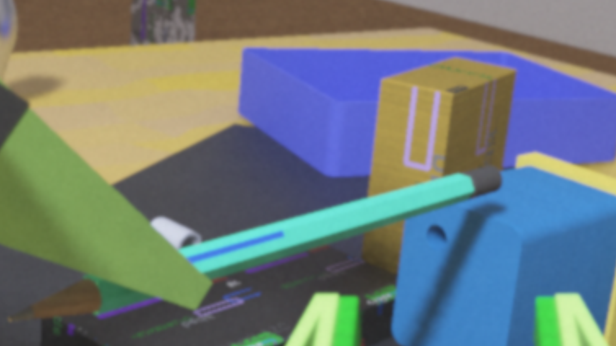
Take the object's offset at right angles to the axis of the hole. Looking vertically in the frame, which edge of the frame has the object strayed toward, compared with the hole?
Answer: The top edge
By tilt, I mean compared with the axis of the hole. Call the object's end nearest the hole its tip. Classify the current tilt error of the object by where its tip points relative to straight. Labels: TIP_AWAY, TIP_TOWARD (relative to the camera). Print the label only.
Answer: TIP_AWAY
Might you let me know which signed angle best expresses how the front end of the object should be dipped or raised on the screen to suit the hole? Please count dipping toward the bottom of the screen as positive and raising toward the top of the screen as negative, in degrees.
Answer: +2°
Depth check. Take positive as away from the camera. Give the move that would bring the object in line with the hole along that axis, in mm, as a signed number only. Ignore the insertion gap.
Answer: +27.0
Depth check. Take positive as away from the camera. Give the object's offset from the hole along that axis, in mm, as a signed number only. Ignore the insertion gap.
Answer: -27.0
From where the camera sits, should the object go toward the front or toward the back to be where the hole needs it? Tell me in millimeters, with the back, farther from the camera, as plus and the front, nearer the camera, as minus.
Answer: +27.0 mm
